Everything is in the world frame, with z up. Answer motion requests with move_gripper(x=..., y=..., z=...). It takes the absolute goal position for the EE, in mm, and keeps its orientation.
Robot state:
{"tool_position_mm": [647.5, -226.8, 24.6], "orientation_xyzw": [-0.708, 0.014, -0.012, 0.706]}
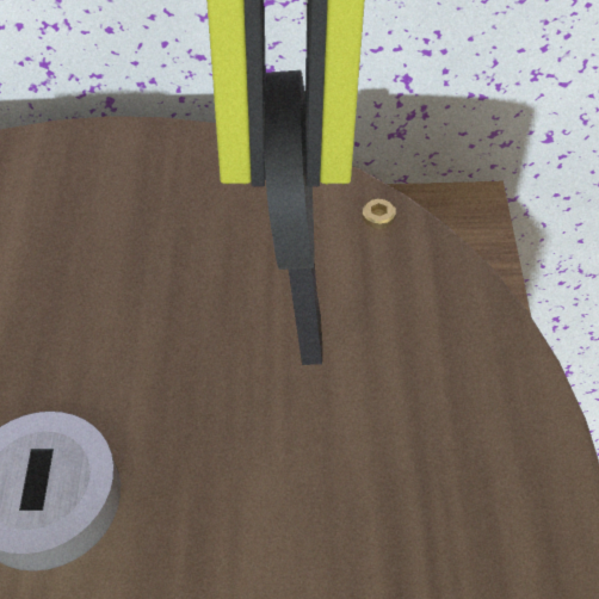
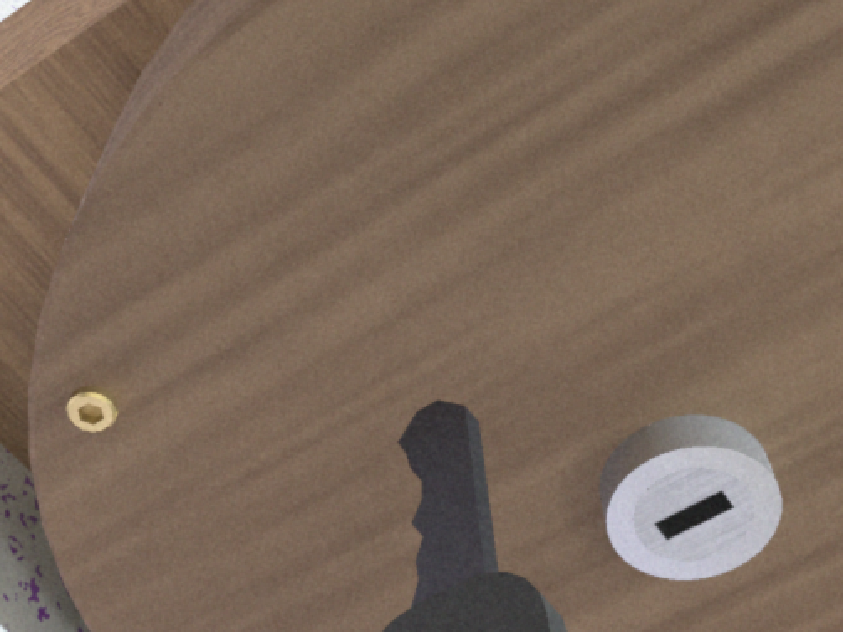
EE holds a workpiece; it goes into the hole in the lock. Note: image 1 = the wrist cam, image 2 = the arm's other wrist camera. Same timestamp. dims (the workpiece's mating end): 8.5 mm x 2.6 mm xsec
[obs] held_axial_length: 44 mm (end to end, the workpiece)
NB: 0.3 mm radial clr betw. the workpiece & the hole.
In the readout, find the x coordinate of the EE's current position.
647.5

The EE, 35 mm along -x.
move_gripper(x=612.5, y=-226.8, z=24.6)
